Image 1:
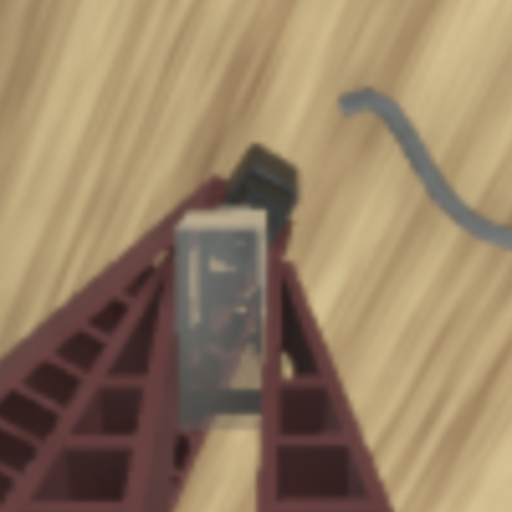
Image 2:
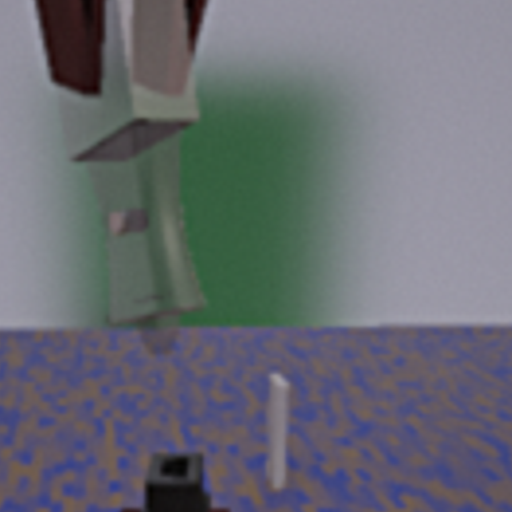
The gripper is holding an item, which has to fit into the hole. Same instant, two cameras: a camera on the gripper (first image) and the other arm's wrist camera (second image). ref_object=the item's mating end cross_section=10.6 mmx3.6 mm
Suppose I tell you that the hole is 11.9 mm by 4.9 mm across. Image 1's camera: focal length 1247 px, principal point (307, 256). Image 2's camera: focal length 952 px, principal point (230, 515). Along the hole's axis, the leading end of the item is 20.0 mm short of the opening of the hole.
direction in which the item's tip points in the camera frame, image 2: [0.13, 0.98, 0.16]
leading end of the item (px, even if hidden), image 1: (237, 268)
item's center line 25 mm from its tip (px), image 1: (231, 291)
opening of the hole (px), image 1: (249, 233)

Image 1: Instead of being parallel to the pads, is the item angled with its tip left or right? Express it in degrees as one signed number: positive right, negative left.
-1
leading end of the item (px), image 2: (160, 354)
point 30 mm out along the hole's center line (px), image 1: (244, 298)
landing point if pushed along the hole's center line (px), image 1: (241, 227)
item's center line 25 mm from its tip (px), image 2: (138, 201)

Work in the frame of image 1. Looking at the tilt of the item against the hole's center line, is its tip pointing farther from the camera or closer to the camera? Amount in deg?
15° farther

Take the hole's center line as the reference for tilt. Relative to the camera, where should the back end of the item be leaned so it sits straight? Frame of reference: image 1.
Away from the camera
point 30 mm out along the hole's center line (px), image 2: (170, 294)
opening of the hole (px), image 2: (174, 467)

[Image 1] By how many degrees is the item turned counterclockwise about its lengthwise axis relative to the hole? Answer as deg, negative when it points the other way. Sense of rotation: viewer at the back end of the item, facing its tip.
33
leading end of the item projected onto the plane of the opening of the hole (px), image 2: (164, 467)
